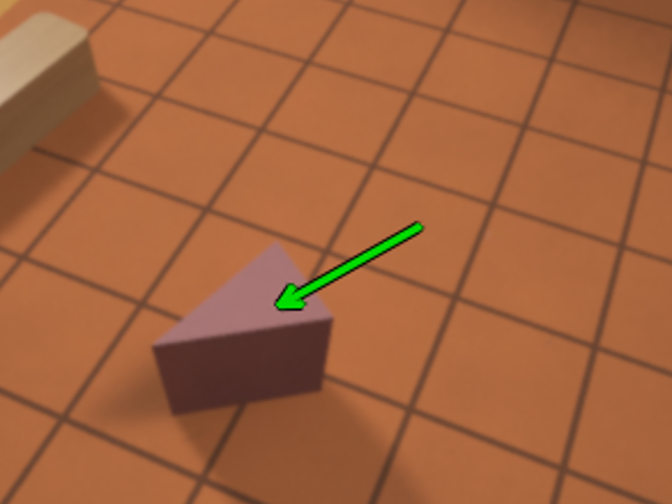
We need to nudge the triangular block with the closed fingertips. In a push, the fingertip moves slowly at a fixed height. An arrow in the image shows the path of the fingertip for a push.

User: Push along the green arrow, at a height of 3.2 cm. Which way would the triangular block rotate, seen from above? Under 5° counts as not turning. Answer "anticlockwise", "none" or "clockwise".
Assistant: none
